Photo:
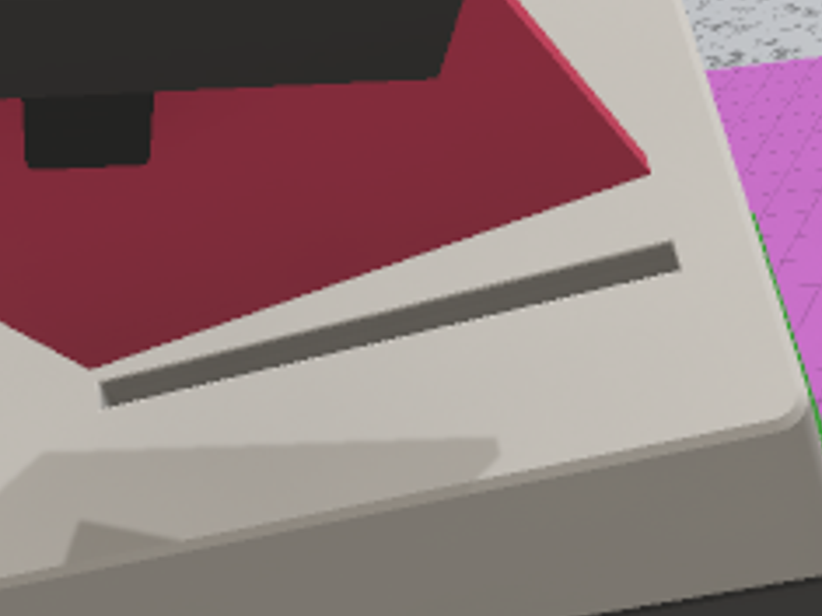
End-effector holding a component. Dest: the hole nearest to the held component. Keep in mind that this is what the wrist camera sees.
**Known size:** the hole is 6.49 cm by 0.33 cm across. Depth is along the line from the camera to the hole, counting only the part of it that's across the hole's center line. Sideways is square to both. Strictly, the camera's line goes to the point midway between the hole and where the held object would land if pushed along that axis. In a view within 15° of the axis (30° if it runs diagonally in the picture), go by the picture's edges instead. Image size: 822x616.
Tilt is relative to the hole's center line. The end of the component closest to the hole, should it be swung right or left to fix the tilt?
It should be swung left.
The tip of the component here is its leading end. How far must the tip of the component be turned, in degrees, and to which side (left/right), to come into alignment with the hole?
9.9 degrees, left
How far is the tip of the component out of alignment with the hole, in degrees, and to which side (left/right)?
9.9 degrees, right
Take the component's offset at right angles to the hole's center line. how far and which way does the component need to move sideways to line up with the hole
1.5 mm left
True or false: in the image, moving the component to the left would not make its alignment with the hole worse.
True
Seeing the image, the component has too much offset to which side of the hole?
The right
